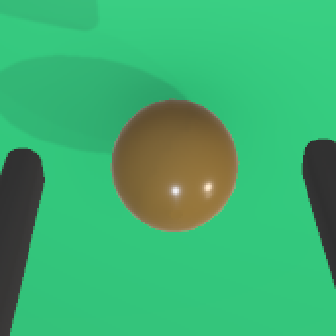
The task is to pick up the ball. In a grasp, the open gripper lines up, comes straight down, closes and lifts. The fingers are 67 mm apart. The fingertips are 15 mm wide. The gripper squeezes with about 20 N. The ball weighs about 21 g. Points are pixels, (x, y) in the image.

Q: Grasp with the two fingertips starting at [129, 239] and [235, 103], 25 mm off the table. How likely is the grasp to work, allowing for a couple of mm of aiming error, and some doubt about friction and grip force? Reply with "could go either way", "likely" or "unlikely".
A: likely
